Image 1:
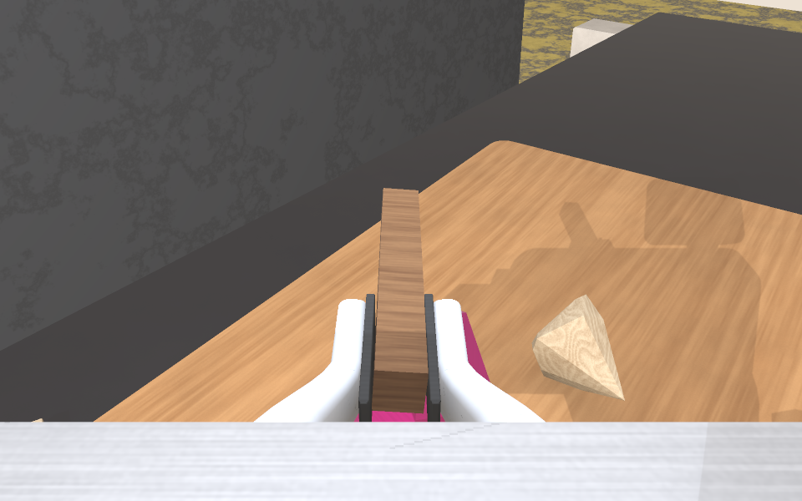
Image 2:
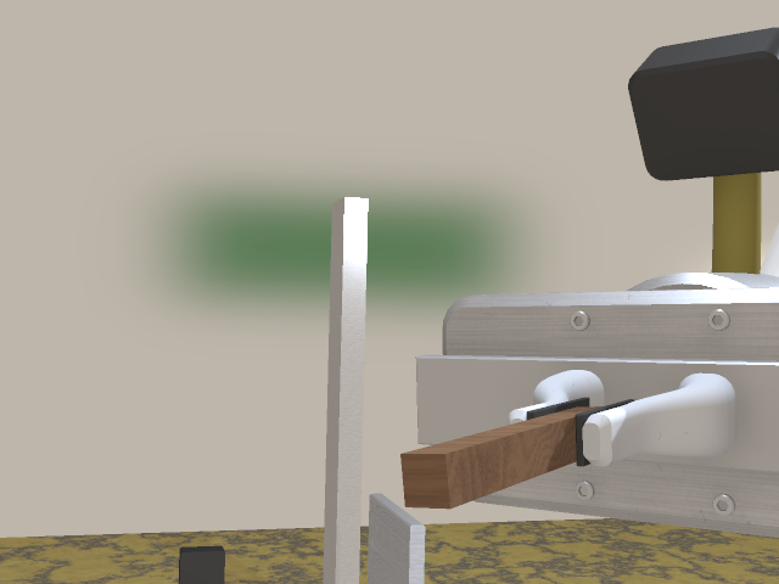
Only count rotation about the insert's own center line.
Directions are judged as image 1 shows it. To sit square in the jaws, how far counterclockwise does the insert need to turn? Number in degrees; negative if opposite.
4

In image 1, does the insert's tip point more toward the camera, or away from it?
Away
